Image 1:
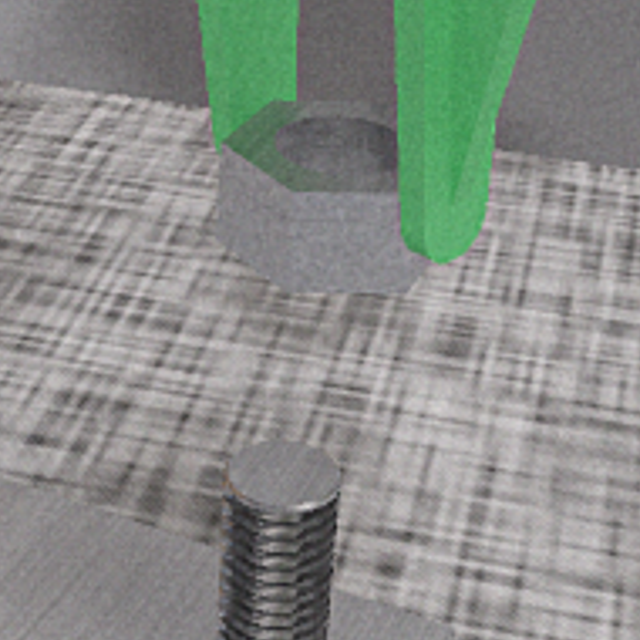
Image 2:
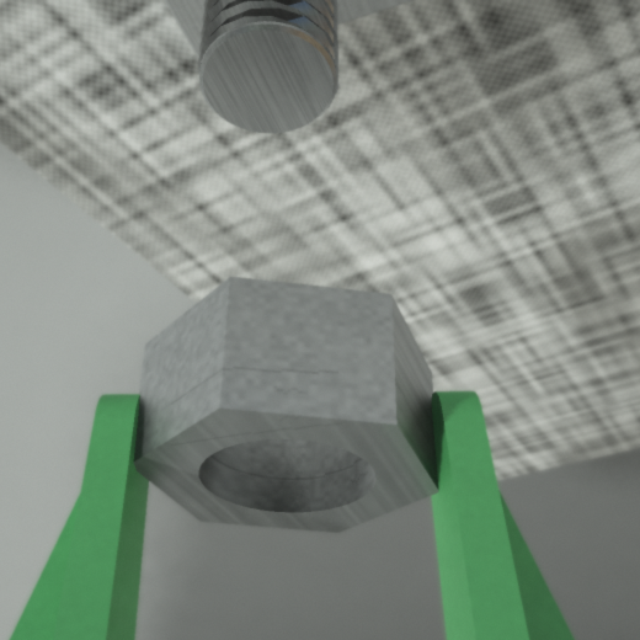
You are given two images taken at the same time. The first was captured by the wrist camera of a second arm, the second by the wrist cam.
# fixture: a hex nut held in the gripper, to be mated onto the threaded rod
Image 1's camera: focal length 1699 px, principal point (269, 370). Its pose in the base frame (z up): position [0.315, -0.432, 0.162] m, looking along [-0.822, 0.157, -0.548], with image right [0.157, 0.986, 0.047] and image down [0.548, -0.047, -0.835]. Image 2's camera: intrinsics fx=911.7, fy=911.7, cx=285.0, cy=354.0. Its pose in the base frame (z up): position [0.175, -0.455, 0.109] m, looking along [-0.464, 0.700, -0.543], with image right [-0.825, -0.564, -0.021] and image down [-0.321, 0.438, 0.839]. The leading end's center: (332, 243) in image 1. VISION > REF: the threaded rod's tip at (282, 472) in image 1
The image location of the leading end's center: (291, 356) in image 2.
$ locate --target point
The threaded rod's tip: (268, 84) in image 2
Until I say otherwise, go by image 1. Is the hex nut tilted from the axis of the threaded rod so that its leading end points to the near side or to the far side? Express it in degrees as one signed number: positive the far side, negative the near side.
0
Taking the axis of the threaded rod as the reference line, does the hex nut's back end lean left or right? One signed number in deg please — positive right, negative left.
1
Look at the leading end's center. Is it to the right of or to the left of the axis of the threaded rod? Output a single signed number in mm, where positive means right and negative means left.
4.3
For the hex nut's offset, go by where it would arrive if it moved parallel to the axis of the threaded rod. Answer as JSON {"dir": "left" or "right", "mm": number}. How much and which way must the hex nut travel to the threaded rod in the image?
{"dir": "left", "mm": 4.3}
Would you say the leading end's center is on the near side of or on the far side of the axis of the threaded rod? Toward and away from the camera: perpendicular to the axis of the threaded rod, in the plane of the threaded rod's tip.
Far side
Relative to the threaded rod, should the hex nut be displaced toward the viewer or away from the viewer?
Toward the viewer
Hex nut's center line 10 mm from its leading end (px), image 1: (339, 171)
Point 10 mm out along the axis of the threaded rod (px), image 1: (286, 409)
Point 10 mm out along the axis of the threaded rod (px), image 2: (265, 149)
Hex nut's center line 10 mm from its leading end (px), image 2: (288, 444)
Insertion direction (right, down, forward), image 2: [0.02, -0.84, 0.54]
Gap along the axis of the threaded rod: 29.6 mm
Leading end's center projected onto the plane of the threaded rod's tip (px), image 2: (295, 148)
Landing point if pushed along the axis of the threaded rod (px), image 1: (317, 434)
